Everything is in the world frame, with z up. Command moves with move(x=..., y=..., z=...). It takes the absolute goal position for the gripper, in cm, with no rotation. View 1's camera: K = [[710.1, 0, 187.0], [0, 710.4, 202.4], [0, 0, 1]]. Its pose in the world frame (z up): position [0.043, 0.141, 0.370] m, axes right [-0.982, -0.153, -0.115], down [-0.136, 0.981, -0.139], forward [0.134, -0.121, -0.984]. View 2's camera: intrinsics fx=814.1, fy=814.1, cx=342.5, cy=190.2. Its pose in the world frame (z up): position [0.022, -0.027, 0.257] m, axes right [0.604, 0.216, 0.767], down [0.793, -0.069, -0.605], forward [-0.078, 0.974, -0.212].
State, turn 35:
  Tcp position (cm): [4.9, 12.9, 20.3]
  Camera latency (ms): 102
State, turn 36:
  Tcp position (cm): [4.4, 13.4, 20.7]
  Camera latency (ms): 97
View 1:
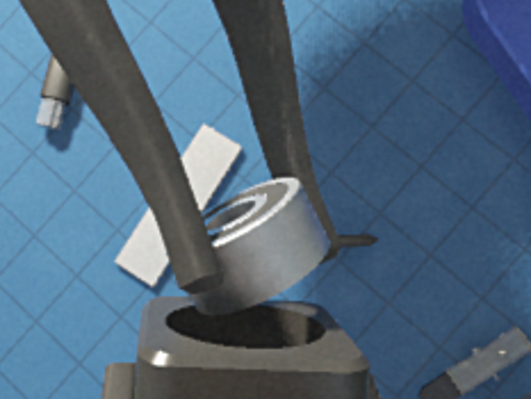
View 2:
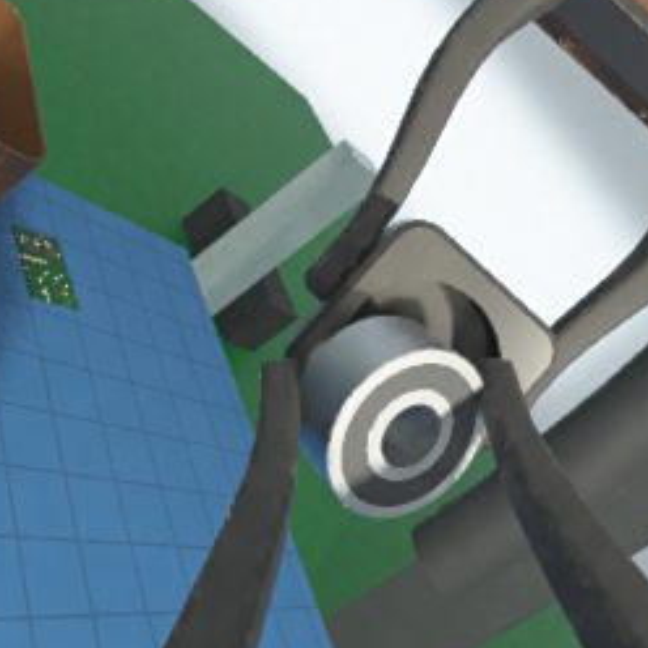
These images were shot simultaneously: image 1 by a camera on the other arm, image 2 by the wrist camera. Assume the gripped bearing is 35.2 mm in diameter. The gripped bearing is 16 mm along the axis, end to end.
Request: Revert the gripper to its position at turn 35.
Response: move(x=4.9, y=12.9, z=20.3)
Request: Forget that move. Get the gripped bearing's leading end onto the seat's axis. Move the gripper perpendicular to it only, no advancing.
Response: move(x=4.7, y=13.7, z=21.9)
